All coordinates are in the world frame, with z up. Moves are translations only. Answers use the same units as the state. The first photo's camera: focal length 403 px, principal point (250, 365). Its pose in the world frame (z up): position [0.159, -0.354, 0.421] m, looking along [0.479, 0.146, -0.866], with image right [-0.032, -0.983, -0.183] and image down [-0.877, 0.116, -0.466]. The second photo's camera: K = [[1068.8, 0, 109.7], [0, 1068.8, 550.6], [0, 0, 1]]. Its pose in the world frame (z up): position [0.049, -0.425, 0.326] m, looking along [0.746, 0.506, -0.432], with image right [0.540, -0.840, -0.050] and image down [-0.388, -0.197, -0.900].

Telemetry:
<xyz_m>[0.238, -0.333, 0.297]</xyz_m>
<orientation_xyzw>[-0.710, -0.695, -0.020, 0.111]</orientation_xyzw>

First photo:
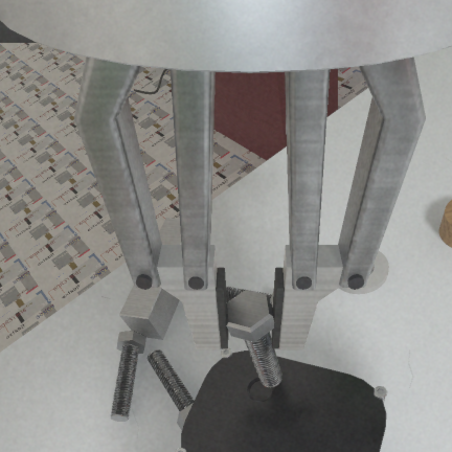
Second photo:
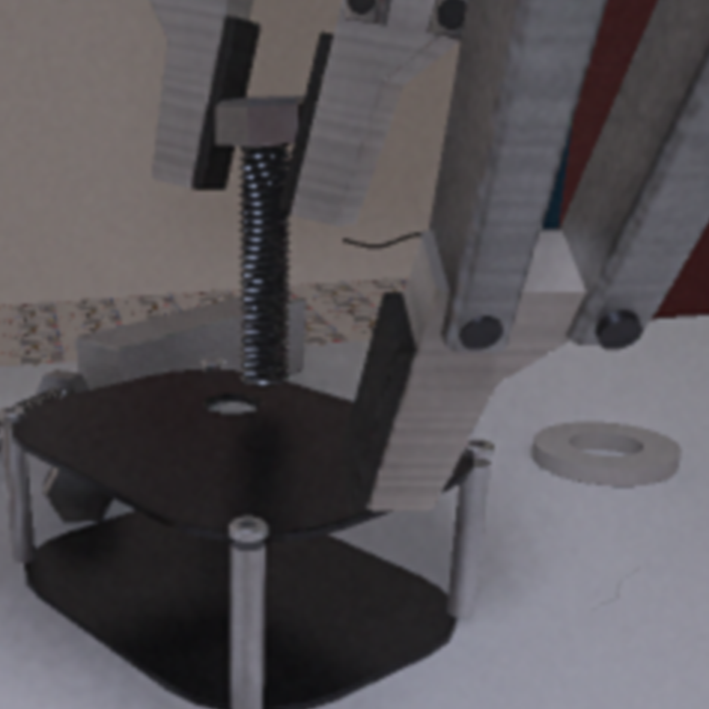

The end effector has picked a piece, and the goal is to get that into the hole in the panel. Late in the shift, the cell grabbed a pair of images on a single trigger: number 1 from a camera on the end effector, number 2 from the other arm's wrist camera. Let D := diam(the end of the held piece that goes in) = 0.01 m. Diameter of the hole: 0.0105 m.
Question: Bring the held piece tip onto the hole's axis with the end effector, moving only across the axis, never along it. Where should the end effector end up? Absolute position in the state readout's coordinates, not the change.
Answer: [0.235, -0.327, 0.297]
